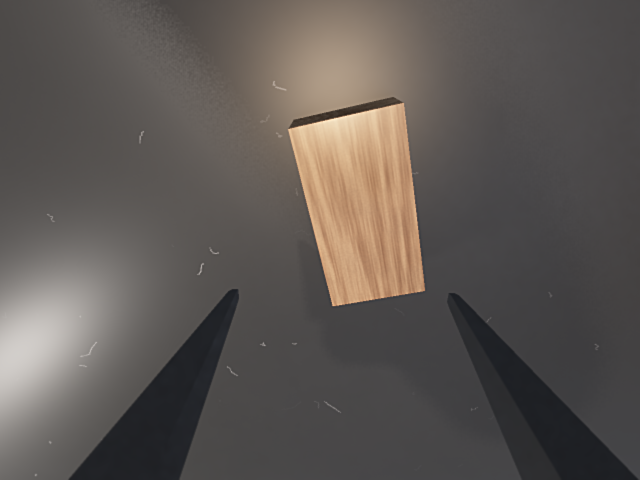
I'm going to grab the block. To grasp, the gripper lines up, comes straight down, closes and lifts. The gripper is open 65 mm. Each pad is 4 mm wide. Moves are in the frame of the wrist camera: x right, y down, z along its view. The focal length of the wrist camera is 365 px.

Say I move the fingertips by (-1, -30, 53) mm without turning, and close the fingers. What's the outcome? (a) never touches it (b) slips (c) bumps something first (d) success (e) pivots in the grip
c

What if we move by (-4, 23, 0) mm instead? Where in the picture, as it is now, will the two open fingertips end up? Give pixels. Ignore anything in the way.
(225, 366) and (434, 370)

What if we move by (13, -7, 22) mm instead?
(285, 265) and (460, 268)

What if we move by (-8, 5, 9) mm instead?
(219, 303) and (413, 306)

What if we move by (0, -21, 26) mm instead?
(253, 228) and (424, 231)
